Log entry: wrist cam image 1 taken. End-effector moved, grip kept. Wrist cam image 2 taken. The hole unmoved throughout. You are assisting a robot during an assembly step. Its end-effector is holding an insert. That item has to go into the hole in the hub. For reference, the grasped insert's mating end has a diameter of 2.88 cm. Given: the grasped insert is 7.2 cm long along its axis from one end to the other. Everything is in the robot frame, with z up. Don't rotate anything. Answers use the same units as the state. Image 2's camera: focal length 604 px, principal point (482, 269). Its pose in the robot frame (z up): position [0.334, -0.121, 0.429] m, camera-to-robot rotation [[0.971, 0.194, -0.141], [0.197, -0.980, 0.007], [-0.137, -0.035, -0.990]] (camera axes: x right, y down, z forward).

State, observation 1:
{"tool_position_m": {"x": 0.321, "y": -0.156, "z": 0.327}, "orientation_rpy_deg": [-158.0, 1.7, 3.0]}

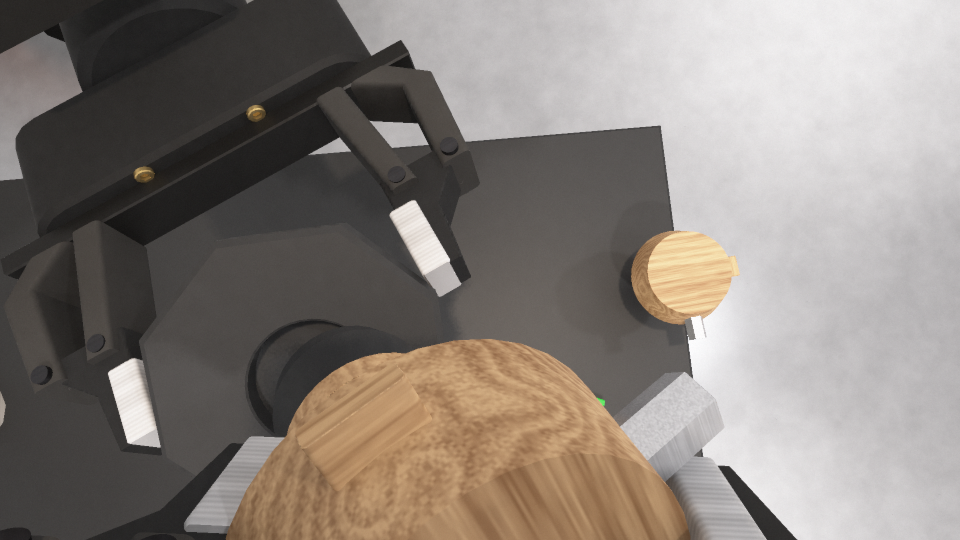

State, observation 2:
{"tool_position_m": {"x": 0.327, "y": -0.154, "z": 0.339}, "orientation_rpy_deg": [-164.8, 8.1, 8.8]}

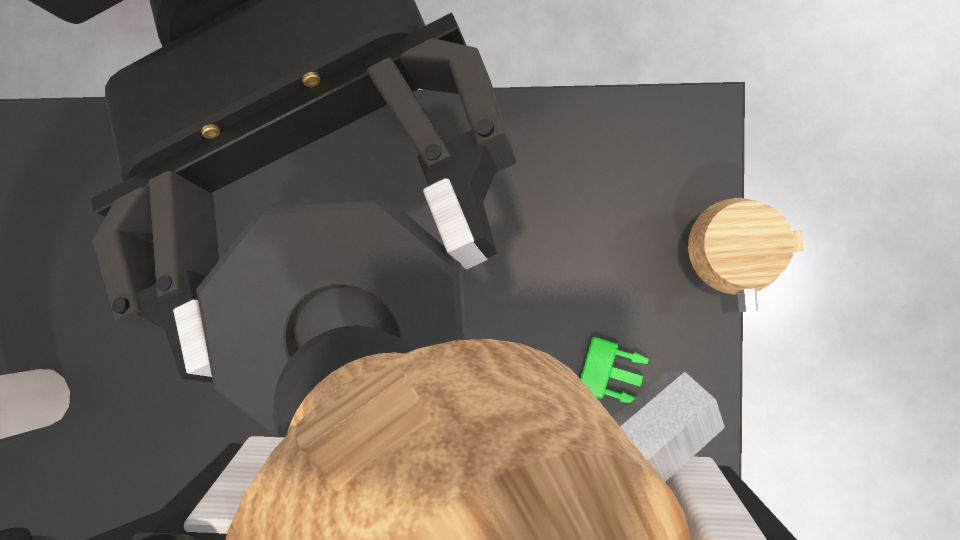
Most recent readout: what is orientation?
[-164.8, 8.1, 8.8]
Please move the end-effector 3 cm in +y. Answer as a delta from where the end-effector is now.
{"x": 0.000, "y": 0.030, "z": 0.000}
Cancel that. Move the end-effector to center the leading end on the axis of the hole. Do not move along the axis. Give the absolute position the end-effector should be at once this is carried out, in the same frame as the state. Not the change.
{"x": 0.320, "y": -0.155, "z": 0.340}
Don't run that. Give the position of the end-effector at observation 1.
{"x": 0.321, "y": -0.156, "z": 0.327}
